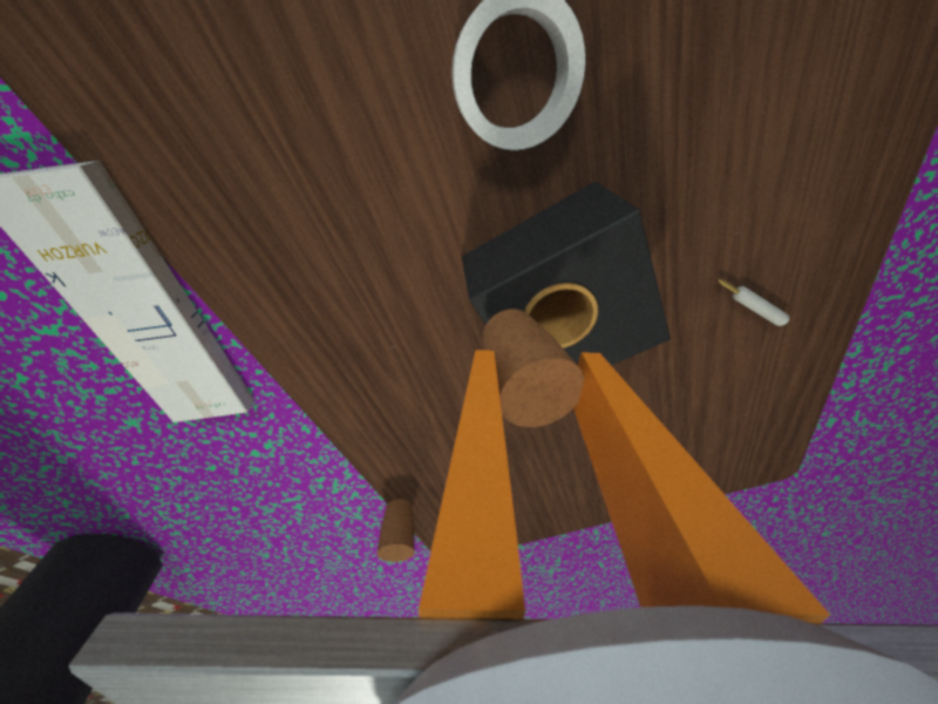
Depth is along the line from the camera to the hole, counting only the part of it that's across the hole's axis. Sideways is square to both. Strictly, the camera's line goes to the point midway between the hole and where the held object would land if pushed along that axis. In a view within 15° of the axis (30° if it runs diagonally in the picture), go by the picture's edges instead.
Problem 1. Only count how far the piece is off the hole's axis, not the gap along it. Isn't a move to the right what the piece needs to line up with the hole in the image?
Yes
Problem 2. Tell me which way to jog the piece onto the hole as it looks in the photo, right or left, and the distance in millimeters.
Right, 19.0 millimeters
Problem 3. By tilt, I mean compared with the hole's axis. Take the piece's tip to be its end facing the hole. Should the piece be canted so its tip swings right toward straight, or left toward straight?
Right
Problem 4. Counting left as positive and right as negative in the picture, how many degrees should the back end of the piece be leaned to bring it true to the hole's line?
7°
